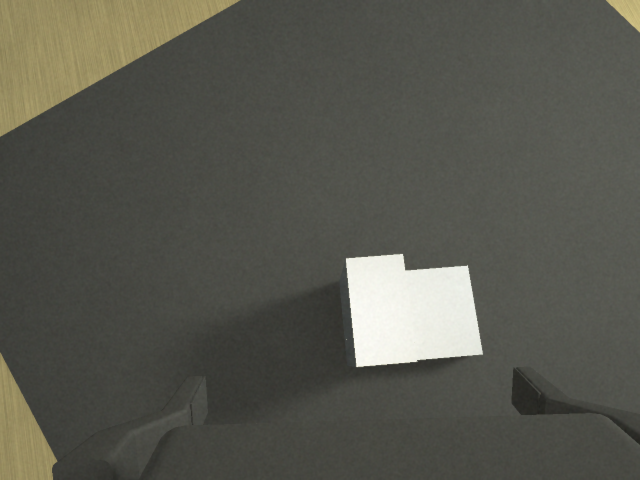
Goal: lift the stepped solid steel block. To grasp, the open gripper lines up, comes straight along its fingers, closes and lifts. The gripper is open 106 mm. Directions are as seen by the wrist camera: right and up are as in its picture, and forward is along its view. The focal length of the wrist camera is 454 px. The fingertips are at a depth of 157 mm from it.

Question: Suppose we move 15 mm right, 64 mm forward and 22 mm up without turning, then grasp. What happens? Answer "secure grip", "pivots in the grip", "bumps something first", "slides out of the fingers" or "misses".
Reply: secure grip

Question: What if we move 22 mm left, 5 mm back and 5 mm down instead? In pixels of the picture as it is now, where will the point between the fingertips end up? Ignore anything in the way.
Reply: (294, 409)

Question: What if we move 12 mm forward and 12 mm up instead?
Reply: (357, 346)

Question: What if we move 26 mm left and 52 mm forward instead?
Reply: (293, 352)

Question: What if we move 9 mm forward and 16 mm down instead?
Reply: (358, 426)

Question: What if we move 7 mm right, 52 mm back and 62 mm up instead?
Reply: (408, 198)

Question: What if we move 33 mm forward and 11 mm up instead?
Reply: (353, 336)

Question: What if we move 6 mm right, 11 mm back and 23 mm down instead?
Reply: (382, 471)

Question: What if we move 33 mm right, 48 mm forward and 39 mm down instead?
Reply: (424, 440)
